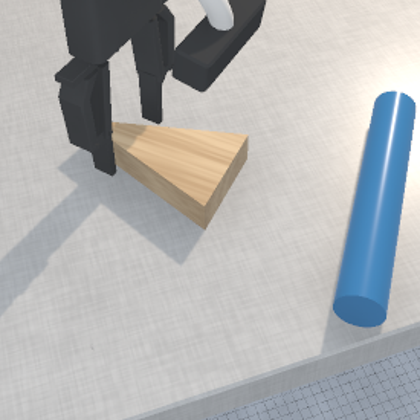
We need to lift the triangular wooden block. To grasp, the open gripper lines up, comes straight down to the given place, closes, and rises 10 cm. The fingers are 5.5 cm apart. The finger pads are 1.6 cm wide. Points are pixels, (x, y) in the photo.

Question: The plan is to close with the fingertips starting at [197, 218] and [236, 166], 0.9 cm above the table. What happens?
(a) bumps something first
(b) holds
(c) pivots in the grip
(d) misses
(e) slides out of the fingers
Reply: a
